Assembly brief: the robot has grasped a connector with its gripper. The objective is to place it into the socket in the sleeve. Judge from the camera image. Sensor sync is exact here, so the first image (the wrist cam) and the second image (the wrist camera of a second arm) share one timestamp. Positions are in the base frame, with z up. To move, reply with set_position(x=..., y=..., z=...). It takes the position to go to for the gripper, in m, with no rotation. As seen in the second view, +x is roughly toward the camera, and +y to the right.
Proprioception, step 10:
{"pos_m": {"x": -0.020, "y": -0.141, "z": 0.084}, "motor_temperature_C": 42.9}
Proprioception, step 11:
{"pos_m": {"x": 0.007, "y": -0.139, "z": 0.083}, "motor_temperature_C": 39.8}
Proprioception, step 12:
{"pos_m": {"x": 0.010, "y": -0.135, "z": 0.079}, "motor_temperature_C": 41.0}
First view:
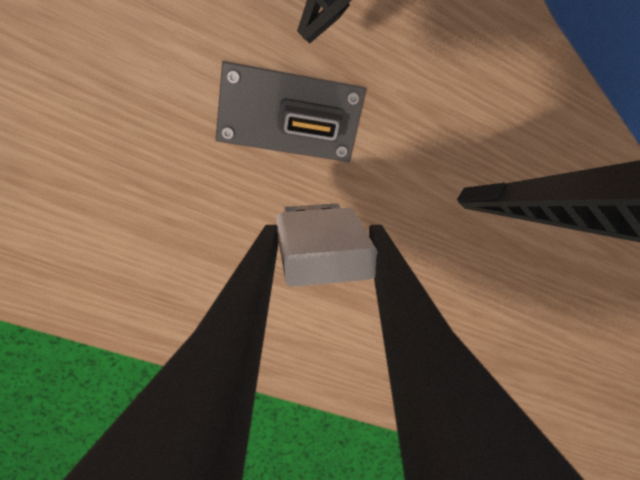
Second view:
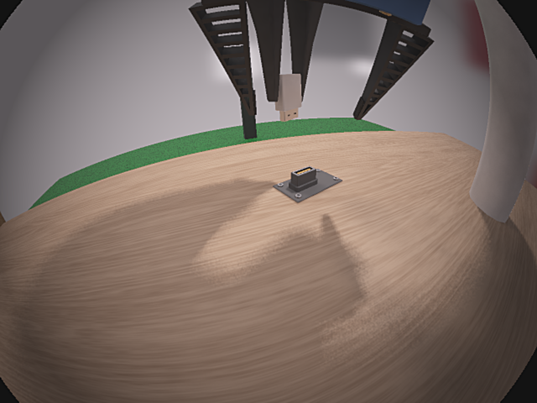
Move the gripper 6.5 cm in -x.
set_position(x=-0.055, y=-0.135, z=0.079)
